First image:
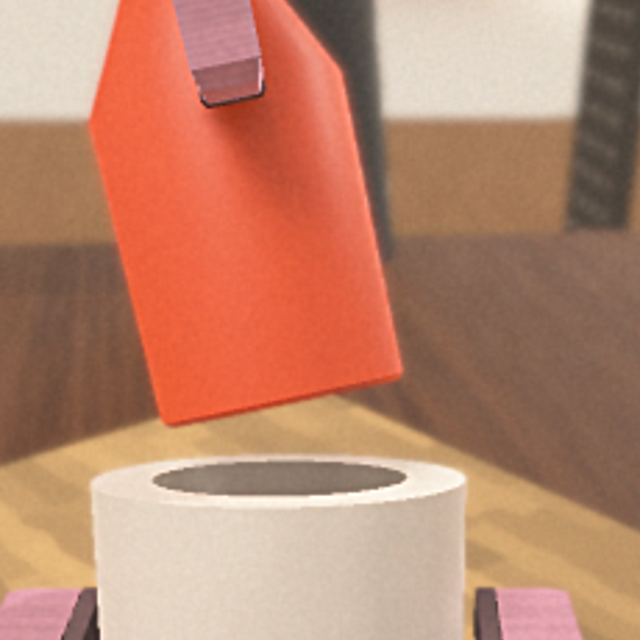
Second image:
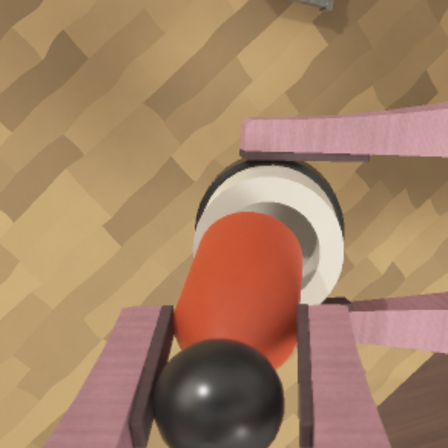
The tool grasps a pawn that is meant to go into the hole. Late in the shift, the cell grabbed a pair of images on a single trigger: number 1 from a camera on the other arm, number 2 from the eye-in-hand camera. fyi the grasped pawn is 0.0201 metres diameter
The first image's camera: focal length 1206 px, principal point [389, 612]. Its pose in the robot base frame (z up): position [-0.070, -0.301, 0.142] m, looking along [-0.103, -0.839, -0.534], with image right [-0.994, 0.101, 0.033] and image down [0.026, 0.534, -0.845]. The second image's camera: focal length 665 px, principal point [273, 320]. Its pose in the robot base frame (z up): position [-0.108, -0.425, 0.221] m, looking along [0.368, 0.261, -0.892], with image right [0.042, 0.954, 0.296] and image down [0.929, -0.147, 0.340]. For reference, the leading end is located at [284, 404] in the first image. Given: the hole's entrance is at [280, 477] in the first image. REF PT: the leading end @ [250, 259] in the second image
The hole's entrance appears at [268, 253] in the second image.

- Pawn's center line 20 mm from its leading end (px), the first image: [228, 153]
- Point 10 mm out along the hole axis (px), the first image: [277, 350]
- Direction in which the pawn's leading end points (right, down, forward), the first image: [0.21, 0.96, 0.20]
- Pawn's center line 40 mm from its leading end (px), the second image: [221, 394]
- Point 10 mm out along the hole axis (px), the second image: [267, 268]
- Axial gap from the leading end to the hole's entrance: 5.6 mm
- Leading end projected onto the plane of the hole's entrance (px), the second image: [251, 251]
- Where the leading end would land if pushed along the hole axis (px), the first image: [285, 471]
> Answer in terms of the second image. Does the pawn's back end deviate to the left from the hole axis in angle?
Yes
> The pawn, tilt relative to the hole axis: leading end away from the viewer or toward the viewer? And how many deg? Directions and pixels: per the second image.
Toward, 12.0°
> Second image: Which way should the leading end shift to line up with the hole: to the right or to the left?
Right
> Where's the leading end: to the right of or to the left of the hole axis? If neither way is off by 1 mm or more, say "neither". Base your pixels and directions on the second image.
Left
